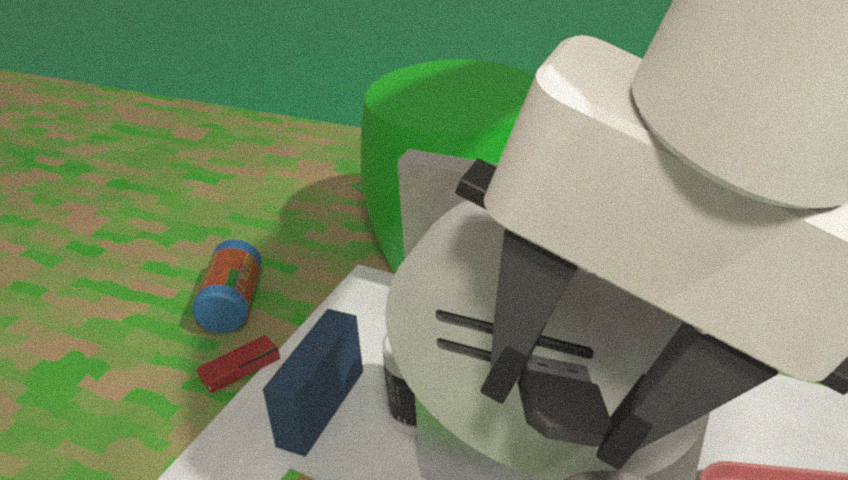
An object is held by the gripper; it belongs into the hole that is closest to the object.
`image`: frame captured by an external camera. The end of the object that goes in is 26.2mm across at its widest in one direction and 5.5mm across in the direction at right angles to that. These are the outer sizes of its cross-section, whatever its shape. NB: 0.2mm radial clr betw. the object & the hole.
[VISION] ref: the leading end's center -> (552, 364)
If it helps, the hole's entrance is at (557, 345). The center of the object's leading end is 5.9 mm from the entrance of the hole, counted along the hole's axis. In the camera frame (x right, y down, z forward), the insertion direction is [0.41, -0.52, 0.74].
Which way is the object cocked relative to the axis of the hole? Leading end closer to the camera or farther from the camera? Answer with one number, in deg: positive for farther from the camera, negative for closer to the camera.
9
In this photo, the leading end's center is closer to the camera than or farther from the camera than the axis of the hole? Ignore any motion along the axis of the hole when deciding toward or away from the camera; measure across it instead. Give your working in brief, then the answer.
Leading end at (552, 364), hole at (557, 345)
Gap along the axis ≈ 5.9 mm
Pushed straight in, it lands at (557, 354)
Its miss has a component of 8.4 px farther from the camera
Scale that way ≈ 1.99 px/mm
Offset = 8.4 / 1.99 = 4.2 mm
So: farther
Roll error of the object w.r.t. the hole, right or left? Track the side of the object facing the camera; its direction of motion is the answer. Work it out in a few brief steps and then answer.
Across its leading end, its midline runs from (518, 357) to (585, 371)
Matched to the hole, that would run from (516, 367) to (588, 362)
So it's rolled about 20° right
So: right
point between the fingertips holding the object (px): (556, 412)
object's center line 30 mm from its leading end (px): (570, 426)
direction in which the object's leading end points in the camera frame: [-0.06, -0.54, 0.84]
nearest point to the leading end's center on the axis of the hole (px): (552, 355)
